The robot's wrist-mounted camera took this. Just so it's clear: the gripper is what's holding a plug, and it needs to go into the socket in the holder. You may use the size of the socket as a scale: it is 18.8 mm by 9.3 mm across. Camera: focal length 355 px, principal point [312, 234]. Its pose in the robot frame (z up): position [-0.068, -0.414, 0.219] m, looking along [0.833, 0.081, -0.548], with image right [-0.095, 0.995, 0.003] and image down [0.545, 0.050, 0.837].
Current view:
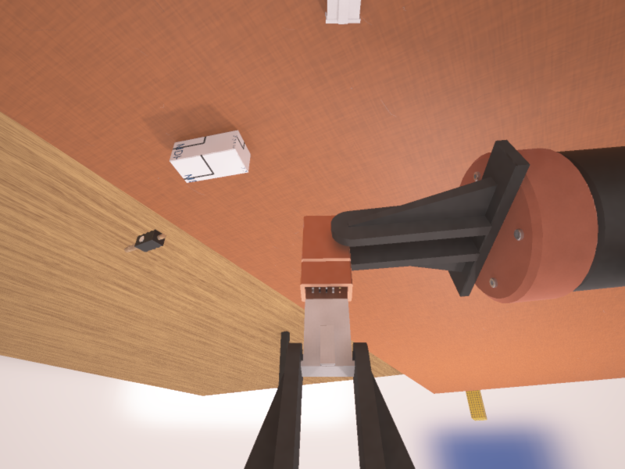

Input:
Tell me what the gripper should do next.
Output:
It's lined up and straight, so guide it straight in.
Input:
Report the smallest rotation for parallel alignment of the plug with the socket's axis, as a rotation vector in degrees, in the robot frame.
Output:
[0, 0, 0]
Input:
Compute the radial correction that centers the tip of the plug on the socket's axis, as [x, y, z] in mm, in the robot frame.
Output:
[0.1, 0.0, 0.0]
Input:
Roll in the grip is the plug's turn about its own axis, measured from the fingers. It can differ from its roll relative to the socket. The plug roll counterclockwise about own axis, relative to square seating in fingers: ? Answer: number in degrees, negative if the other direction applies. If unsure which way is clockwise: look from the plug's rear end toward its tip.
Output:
0
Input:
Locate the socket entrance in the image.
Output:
[326, 293]
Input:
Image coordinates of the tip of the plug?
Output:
[326, 304]
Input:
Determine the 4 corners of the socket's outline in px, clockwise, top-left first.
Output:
[304, 286], [348, 286], [347, 299], [305, 299]
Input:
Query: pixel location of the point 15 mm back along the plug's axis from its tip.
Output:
[327, 335]
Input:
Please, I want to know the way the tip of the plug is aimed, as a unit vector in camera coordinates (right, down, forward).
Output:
[0.01, -0.70, 0.71]
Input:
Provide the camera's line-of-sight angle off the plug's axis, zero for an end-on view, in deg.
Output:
56
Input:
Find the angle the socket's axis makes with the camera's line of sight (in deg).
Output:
54
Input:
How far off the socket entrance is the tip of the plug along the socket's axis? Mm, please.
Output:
5.9 mm
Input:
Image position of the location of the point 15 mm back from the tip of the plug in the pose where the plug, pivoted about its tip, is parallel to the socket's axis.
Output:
[327, 335]
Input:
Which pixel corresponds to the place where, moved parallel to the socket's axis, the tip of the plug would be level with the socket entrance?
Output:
[326, 292]
